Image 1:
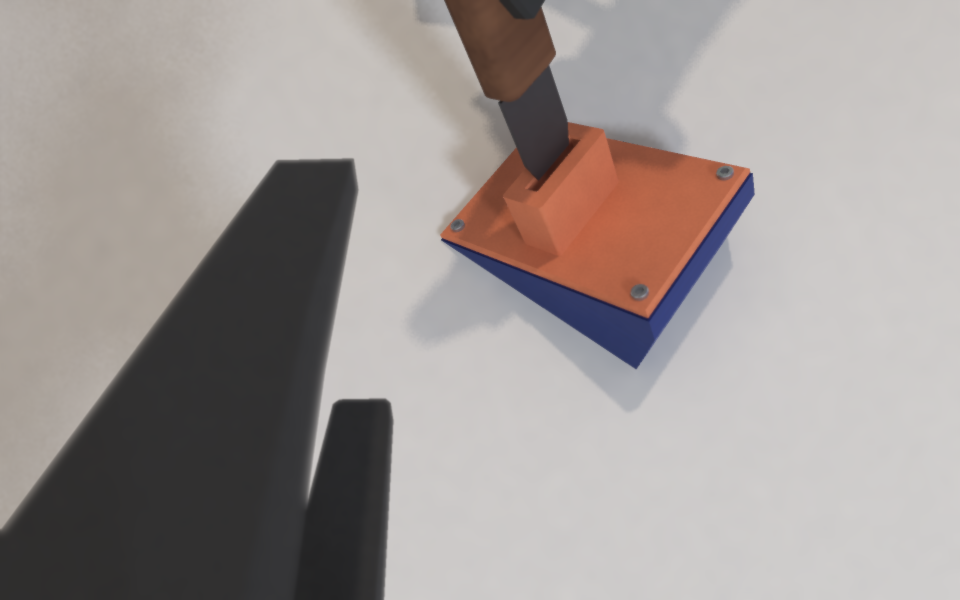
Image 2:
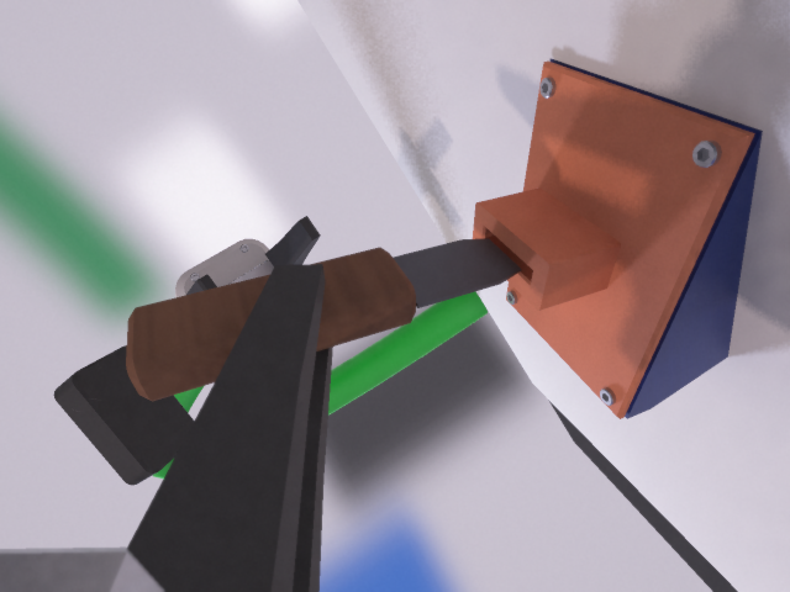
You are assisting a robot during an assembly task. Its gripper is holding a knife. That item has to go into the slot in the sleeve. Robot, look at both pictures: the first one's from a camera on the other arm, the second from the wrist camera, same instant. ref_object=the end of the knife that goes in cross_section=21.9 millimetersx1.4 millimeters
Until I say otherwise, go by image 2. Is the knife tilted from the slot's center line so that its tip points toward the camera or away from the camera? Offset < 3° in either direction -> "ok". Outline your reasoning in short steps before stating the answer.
If it were straight, the knife would be seen about 60° from end-on
It's seen about 60° from end-on
Its rear end leans 60 - 60 = 0°
Final answer: ok
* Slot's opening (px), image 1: [553, 162]
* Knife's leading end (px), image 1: [553, 161]
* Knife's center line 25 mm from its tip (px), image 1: [529, 99]
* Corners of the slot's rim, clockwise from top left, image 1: [570, 136], [579, 138], [536, 190], [527, 187]
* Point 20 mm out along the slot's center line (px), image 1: [535, 113]
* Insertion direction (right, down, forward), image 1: [0.35, 0.60, 0.72]
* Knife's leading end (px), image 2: [504, 253]
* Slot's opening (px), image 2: [505, 253]
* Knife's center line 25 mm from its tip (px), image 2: [425, 275]
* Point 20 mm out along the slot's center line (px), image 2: [443, 270]
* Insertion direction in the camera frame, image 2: [0.92, -0.26, 0.28]
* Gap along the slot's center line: 0.4 mm
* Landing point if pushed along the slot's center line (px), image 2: [505, 253]
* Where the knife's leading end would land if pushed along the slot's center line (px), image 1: [553, 162]
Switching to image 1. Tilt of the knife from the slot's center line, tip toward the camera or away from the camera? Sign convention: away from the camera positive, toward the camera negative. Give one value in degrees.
0
